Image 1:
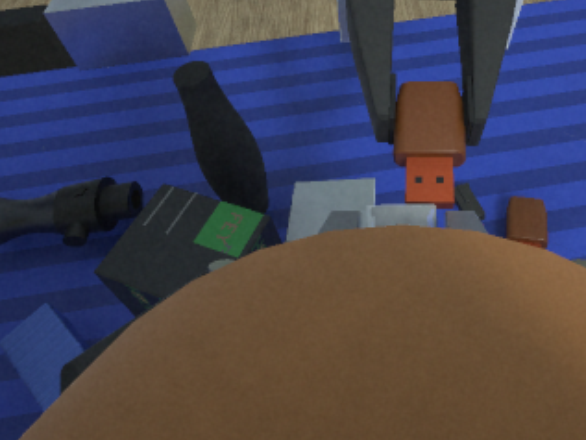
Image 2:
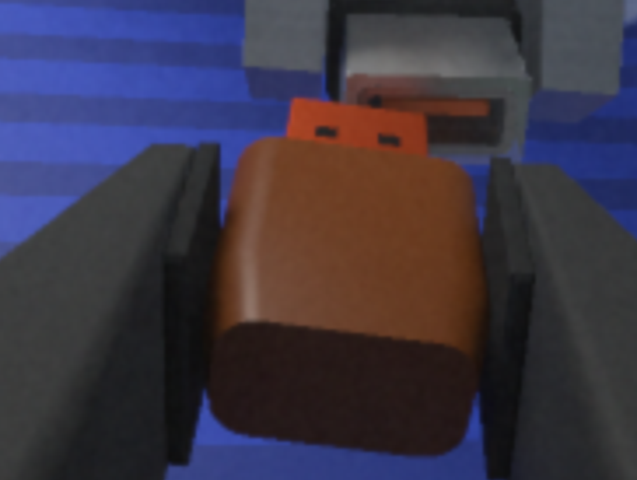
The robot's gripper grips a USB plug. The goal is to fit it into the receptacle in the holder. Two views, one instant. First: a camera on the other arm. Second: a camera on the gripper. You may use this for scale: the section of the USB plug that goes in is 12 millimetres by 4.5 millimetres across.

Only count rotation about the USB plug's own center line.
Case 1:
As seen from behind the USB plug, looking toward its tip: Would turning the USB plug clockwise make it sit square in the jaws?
no
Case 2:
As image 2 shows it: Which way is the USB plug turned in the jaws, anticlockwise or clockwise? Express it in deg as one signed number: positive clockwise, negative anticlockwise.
5
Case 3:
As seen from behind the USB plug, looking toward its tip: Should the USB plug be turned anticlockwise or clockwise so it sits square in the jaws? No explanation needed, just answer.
anticlockwise
